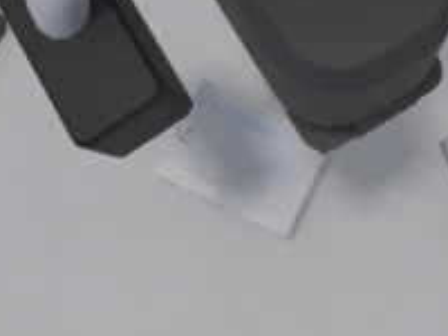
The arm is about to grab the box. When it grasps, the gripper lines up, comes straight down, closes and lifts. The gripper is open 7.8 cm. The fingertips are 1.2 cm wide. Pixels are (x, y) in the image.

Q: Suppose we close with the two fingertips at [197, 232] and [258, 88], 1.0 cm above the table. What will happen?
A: It's held firmly, and lifts cleanly.
